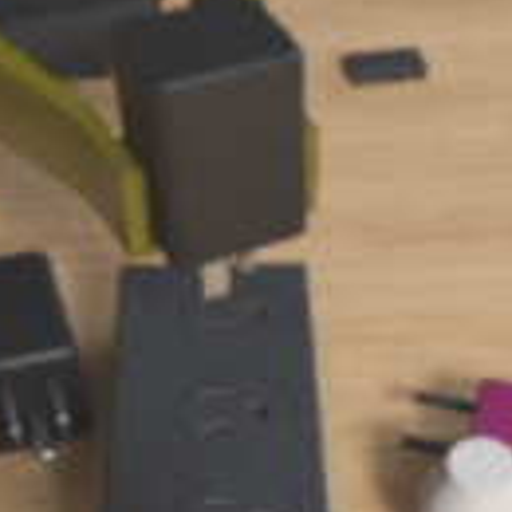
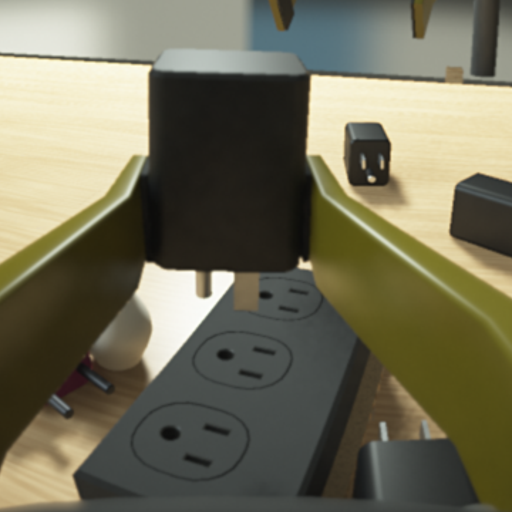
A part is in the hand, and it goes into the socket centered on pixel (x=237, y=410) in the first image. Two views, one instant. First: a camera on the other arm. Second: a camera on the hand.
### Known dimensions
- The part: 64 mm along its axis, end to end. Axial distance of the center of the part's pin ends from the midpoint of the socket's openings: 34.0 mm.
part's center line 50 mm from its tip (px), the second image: (228, 118)
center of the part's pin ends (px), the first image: (225, 273)
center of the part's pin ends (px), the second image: (225, 296)
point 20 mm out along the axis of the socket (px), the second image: (241, 308)

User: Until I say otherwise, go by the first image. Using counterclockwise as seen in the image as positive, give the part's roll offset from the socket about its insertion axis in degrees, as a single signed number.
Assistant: 22.8

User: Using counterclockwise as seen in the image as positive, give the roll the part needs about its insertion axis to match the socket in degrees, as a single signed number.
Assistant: -22.8

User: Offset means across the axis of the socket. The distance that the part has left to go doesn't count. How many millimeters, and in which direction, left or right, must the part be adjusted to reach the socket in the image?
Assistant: 1.5 mm, right

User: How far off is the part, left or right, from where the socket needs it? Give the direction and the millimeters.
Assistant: 1.5 mm left

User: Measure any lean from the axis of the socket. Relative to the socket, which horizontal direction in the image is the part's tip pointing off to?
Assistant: Right
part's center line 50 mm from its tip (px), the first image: (209, 95)
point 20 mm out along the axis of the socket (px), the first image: (234, 355)
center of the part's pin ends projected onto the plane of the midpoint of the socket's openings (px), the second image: (229, 388)
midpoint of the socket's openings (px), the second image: (242, 358)

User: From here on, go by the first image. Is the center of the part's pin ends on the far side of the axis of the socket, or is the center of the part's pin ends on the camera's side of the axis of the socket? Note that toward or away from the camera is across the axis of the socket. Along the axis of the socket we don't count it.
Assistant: far side
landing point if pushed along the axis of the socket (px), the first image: (229, 371)

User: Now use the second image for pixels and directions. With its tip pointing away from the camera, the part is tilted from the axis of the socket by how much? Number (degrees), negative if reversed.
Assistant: 0.8
